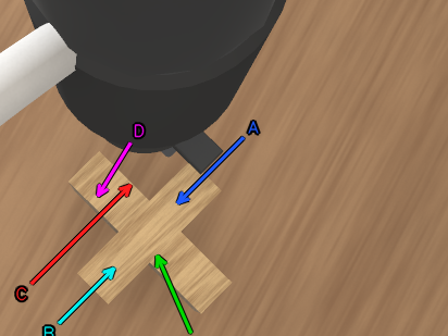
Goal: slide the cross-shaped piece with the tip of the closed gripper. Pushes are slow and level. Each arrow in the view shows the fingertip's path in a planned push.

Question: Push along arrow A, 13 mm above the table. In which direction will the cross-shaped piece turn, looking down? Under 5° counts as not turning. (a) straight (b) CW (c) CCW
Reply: a
